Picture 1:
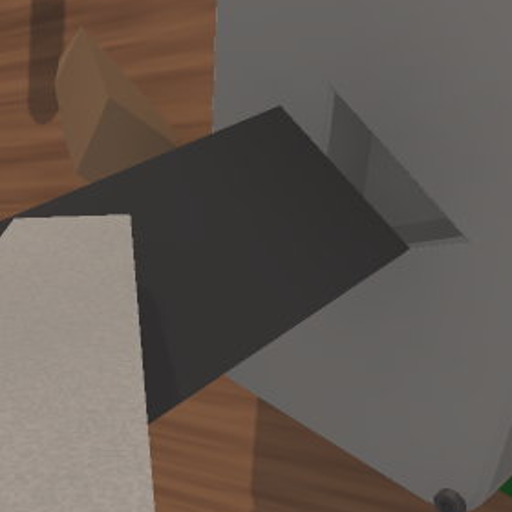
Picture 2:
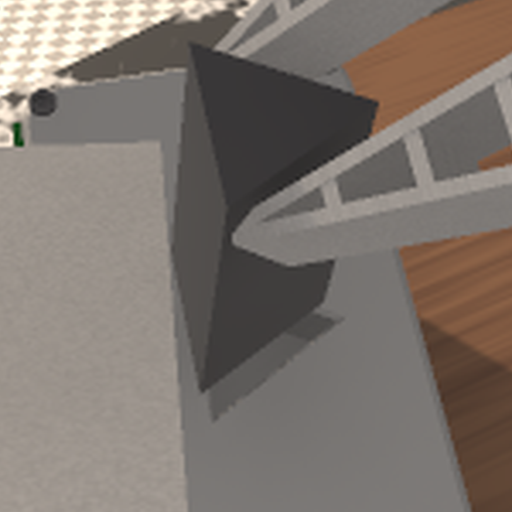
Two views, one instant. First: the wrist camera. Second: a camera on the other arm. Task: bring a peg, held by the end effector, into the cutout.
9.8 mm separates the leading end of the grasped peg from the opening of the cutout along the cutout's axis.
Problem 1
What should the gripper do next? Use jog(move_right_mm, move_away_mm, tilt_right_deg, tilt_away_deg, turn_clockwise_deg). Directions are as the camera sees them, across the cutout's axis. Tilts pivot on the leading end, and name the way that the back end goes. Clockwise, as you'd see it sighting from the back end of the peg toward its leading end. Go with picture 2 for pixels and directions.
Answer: jog(3.2, 0.9, -3, -3, 0)
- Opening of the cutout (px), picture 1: x=363, y=199
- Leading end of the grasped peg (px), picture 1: x=314, y=211
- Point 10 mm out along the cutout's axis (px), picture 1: x=328, y=218
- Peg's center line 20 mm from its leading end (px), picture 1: x=241, y=251
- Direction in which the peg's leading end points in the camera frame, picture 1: [0.70, -0.43, 0.58]
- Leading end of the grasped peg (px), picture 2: x=231, y=314
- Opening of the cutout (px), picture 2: x=246, y=333
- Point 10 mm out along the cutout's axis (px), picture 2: x=248, y=311
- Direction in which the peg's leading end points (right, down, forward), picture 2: [-0.05, 0.50, 0.87]
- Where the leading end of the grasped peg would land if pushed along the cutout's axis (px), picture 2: x=230, y=335
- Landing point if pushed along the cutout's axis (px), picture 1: x=348, y=192
